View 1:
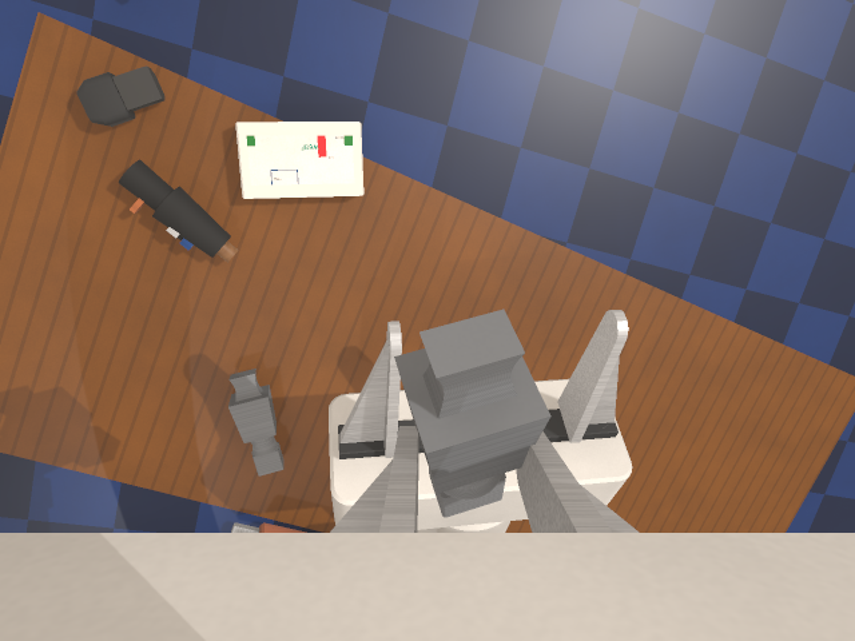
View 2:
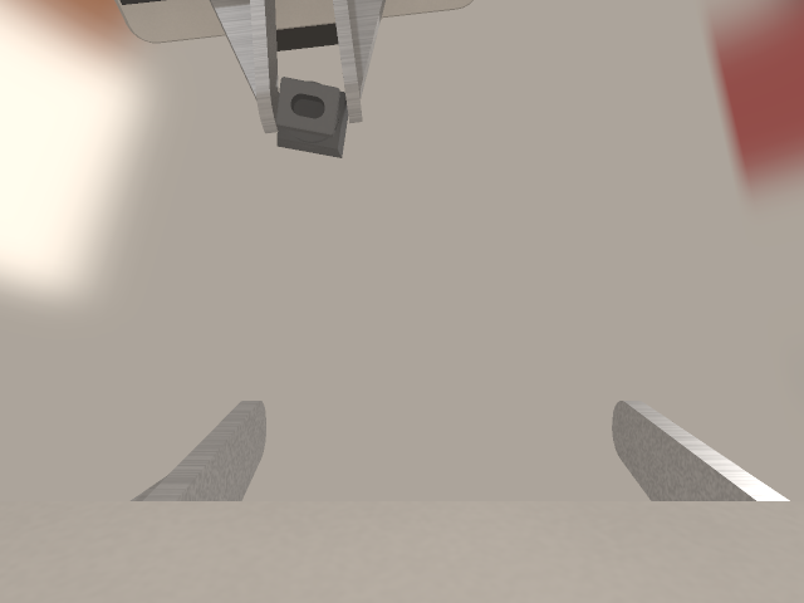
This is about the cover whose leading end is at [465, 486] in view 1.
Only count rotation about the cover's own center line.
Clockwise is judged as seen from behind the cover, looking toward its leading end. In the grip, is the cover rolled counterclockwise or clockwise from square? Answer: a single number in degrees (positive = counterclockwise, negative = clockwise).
17
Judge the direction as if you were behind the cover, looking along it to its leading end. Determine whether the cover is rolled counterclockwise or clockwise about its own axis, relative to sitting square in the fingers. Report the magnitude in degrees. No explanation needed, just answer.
counterclockwise, 17°
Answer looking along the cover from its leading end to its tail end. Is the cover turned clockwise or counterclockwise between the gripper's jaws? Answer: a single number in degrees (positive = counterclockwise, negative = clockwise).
-17
